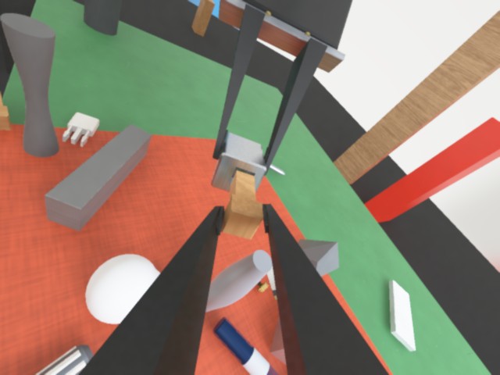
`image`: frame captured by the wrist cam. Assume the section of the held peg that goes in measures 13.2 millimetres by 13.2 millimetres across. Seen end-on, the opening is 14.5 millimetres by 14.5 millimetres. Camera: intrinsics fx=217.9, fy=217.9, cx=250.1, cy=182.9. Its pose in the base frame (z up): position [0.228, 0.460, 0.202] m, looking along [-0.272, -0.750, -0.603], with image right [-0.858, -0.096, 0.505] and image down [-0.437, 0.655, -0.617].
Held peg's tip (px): (242, 180)
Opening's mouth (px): (242, 178)
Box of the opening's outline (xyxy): [229, 167, 255, 189]
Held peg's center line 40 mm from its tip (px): (241, 220)
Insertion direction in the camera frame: [-0.03, -0.49, 0.87]
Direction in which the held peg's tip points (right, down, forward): [-0.02, -0.56, 0.83]
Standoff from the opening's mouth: 2.7 mm
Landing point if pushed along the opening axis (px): (242, 178)
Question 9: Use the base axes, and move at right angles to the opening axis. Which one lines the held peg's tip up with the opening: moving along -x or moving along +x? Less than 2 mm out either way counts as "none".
none
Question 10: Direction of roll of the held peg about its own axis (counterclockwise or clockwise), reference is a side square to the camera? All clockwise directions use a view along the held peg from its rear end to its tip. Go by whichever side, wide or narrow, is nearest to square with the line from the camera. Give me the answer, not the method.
Clockwise
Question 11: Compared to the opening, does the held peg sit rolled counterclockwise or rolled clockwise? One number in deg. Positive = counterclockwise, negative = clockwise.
0
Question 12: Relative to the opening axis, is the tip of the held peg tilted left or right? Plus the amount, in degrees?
0 deg
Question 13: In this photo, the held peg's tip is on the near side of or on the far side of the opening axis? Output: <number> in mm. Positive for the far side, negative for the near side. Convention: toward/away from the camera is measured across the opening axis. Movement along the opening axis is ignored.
0.0
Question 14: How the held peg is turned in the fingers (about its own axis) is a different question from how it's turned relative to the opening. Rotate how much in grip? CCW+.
+24°
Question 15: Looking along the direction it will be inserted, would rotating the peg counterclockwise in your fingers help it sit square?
Yes
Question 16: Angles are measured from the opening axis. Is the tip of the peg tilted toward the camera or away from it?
toward
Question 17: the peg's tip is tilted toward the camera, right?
yes
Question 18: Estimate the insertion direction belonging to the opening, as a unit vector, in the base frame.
[0.00, -0.97, -0.24]
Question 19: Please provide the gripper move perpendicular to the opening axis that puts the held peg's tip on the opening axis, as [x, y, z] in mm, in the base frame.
[0.1, 0.0, 0.0]
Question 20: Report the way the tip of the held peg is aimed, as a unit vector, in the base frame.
[0.04, -0.99, -0.16]
